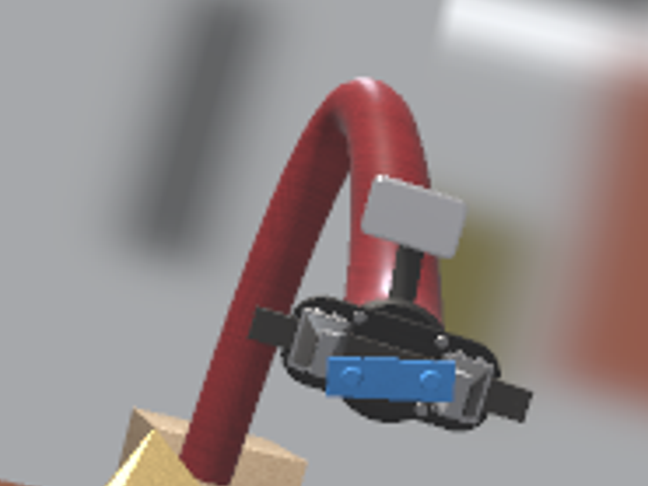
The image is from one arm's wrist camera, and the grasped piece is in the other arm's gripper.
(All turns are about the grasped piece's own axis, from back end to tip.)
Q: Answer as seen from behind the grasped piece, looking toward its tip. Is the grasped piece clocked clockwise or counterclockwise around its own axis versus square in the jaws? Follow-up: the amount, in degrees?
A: 14.4° clockwise
